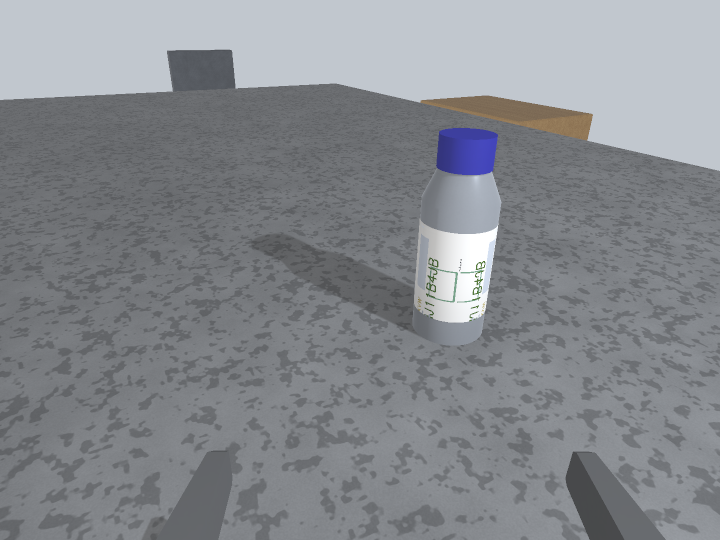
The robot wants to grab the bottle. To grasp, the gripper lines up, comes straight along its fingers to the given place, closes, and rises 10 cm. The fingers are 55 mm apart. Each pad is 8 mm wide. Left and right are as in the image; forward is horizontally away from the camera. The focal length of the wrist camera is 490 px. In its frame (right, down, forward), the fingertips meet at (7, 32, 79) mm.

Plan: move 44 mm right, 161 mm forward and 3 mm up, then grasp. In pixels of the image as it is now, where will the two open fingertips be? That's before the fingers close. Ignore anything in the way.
(412, 172) and (532, 173)

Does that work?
No.

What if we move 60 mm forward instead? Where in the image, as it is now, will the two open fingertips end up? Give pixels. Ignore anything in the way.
(282, 285) and (485, 287)

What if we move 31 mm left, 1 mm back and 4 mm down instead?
(44, 483) and (380, 483)

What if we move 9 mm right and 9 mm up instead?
(280, 421) and (636, 422)

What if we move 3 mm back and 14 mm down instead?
(234, 538) and (559, 538)

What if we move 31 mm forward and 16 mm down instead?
(269, 406) and (504, 407)

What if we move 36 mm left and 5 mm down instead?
(13, 482) and (346, 483)

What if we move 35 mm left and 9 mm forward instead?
(46, 421) and (357, 422)
